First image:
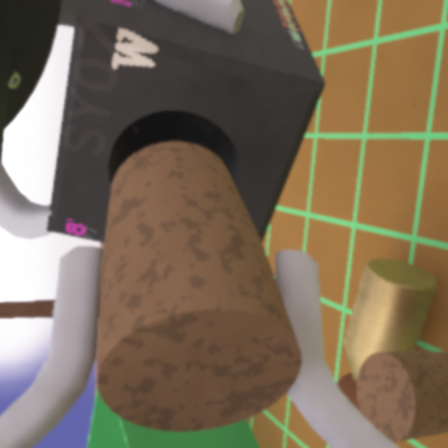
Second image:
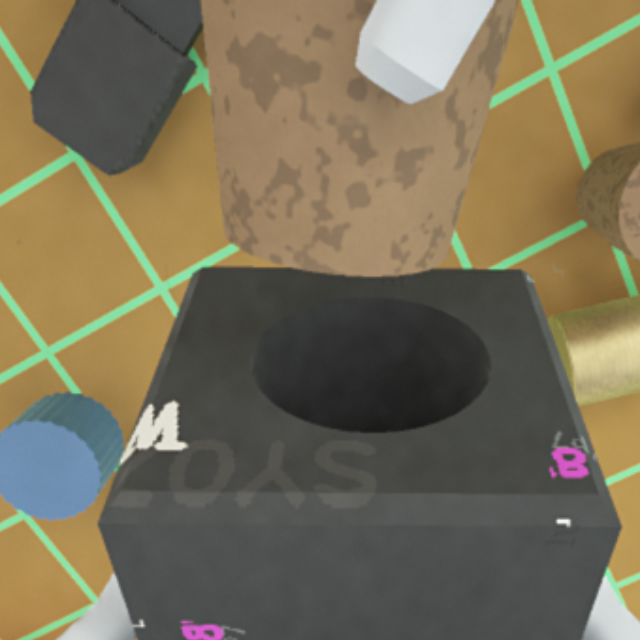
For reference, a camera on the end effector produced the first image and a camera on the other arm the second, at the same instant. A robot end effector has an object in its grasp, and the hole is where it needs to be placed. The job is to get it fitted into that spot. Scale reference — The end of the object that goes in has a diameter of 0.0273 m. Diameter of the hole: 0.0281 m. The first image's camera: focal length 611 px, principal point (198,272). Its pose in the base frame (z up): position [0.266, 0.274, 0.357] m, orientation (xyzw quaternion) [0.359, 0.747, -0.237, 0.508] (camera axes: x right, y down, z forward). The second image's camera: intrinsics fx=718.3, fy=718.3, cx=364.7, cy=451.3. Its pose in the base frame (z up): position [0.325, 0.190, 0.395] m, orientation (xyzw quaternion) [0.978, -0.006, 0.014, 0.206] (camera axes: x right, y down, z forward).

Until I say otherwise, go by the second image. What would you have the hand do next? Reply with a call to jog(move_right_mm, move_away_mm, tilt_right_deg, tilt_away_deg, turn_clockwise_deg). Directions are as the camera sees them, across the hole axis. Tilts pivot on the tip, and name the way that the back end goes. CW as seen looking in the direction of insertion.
jog(3.7, 0.8, -6, -9, 0)
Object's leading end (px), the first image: (171,193)
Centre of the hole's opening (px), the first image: (174,173)
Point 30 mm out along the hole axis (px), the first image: (168,256)
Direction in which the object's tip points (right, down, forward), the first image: [-0.13, -0.71, 0.70]
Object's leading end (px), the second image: (337,238)
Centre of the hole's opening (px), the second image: (371,356)
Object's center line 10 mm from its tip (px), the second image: (346,133)
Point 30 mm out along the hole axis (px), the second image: (376,77)
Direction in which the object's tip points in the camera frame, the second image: [-0.11, 0.84, 0.53]
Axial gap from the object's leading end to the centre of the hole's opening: 15.1 mm
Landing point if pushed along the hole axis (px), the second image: (339,360)
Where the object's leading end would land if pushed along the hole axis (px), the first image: (174,156)
